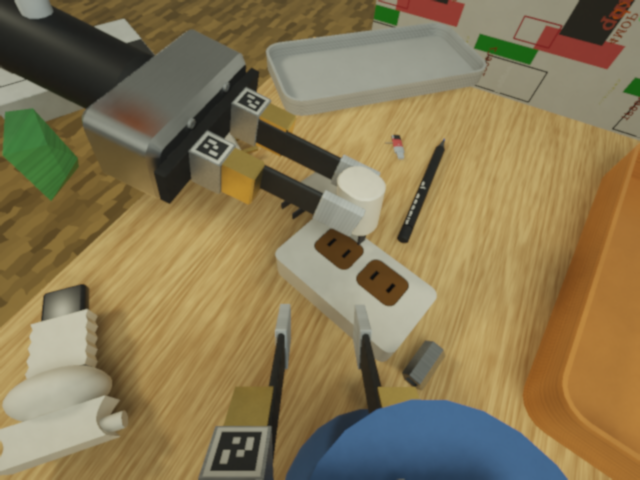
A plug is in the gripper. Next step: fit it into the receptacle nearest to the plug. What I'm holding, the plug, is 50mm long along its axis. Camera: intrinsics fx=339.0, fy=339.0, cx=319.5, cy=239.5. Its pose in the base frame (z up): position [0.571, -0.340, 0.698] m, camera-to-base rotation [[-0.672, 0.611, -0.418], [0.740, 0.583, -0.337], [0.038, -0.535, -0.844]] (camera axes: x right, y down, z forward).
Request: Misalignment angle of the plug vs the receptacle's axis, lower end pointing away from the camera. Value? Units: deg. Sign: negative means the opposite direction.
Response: -2
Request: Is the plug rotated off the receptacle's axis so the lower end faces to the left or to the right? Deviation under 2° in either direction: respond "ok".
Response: Right
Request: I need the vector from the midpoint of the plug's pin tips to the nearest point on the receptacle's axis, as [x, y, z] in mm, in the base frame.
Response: [9.6, -3.9, 0.0]
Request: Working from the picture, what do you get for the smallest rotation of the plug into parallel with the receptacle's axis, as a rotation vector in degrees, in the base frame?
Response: [-3, 0, 0]
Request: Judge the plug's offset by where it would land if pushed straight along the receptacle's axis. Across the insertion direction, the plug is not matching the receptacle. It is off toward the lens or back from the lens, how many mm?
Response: Back from the lens, 6 mm.
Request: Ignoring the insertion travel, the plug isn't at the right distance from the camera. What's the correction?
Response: Bring it closer to the camera.
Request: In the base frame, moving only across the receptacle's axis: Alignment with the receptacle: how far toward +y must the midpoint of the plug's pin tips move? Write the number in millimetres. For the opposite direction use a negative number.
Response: -4
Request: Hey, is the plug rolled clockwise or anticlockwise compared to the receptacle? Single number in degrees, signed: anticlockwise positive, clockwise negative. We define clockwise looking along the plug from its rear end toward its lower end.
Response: -5
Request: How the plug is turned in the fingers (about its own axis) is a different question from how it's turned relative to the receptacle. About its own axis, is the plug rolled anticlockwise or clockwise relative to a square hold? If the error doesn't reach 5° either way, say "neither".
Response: Clockwise
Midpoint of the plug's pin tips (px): (354, 236)
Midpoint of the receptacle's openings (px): (338, 247)
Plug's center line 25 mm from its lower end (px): (357, 212)
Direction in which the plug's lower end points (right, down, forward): [0.00, 0.57, 0.82]
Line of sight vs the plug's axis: 36°
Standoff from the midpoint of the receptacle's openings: 7 mm
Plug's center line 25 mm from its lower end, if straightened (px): (359, 213)
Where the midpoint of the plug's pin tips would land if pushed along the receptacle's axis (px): (352, 242)
